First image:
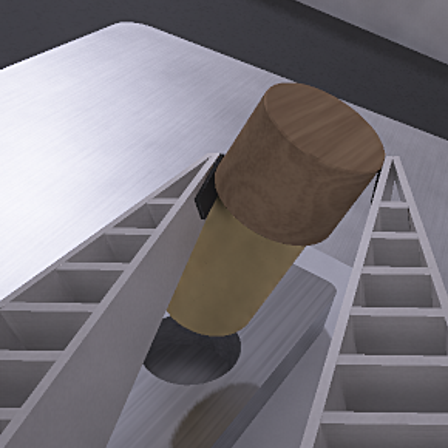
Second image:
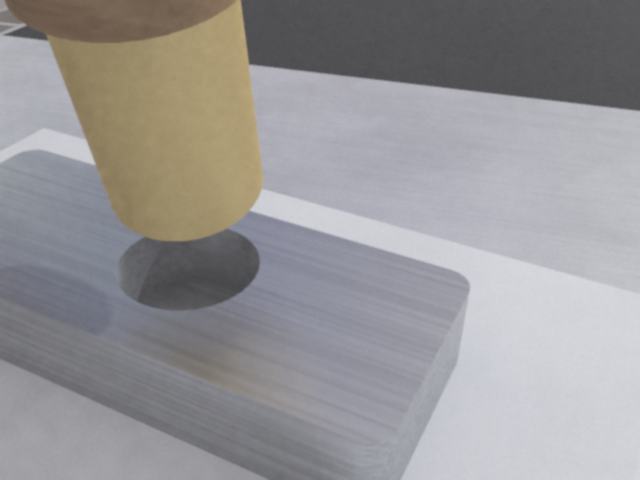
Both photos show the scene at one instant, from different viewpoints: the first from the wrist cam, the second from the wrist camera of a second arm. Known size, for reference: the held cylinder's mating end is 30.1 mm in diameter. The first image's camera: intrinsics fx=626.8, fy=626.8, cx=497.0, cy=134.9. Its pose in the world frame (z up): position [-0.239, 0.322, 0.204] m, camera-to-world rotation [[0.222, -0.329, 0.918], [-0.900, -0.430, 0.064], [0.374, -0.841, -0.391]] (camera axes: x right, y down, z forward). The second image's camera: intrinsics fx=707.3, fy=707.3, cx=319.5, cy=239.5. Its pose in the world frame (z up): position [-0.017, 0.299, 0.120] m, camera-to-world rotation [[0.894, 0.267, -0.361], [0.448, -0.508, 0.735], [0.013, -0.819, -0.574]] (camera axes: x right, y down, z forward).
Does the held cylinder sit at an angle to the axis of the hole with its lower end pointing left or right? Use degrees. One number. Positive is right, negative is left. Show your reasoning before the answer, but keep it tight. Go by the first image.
Lower end at (209, 296)
50 mm back along its center line: (286, 185)
If it were straight, that would be at (242, 167)
The difference has a component of 46.8 px right
At about 3.65 px/mm, that's 46.8 / 3.65 = 12.8 mm
Its upper end leans asin(12.8 / 50) = 15° that way, so its lower end points left
So: -15
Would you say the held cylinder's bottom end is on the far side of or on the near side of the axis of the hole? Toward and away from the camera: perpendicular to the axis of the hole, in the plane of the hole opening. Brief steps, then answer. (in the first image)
The first image: lower end at (209, 296), hole at (192, 346)
The second image: lower end at (186, 182), hole at (188, 263)
Let g be the gap along the axis, d the offset away from the first image's camera, and s the offset to the right in the first image
s ≈ 1.1 mm
In the first image it looks 15.4 mm out along the axis: 0.68 g + 0.74 d = 15.4
In the second image it looks 15.9 mm out along the axis: 0.8 g - 0.13 d - 0.58 s = 15.9
Solving: g = 20.9 mm, d = 1.6 mm
So: far side
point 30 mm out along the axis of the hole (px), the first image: (209, 277)
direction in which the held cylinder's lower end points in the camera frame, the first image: [-0.60, 0.73, 0.32]
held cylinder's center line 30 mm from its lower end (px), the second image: (154, 53)
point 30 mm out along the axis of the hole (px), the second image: (174, 137)
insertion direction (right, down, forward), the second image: [-0.01, 0.82, 0.57]
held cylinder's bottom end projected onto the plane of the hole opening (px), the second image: (196, 267)
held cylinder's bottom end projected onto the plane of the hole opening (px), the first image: (196, 342)
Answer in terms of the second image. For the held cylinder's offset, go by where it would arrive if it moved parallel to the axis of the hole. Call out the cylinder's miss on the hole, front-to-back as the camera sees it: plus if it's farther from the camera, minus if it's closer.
-1.4 mm
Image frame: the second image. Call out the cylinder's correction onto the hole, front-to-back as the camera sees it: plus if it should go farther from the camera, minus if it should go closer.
+1.4 mm
